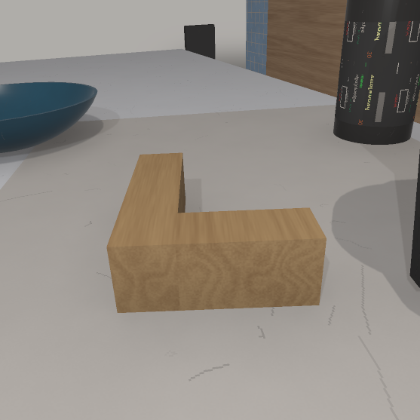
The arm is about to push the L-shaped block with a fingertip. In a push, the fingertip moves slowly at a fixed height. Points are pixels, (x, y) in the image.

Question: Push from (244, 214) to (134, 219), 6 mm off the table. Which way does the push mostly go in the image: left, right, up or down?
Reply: left

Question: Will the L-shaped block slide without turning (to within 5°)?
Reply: No.
